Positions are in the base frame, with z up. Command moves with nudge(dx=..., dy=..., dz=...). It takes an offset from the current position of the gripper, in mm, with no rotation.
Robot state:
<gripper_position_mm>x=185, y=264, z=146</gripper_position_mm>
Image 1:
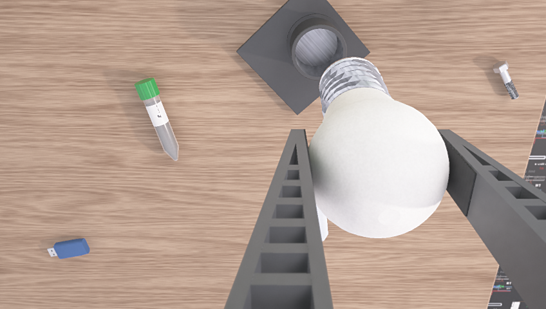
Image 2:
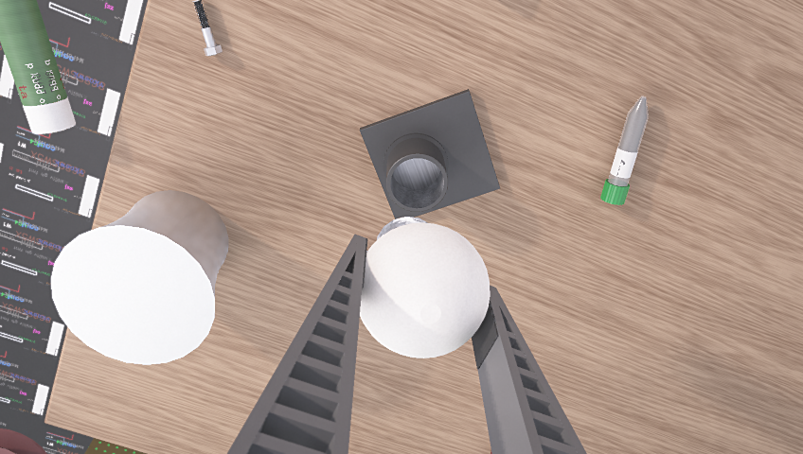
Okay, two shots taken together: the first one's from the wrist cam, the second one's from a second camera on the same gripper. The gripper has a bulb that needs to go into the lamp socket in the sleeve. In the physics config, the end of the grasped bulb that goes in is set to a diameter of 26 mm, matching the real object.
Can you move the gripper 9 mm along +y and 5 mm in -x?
nudge(dx=-5, dy=9, dz=0)
